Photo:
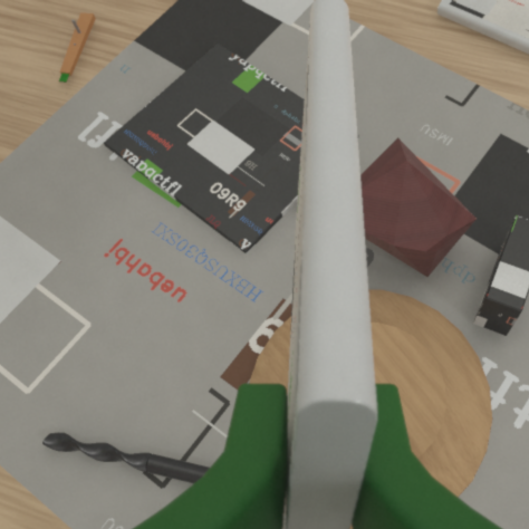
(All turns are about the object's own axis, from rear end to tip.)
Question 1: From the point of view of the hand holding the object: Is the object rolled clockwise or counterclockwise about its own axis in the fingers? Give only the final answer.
clockwise
